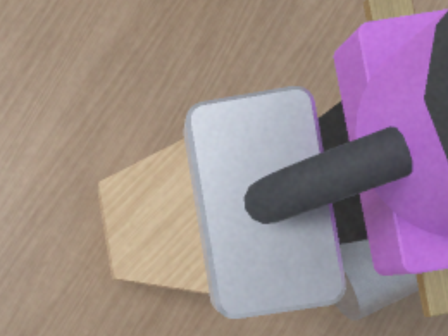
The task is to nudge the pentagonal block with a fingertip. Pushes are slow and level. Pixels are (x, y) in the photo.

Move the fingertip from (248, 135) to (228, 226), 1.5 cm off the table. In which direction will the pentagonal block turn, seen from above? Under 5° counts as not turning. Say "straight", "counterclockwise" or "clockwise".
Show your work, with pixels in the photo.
In the photo, it goes mostly down.
The center of mass is at (169, 222).
The push's line passes right of the center of mass.
Pushing down, right of the center of mass, turns it clockwise.
Answer: clockwise
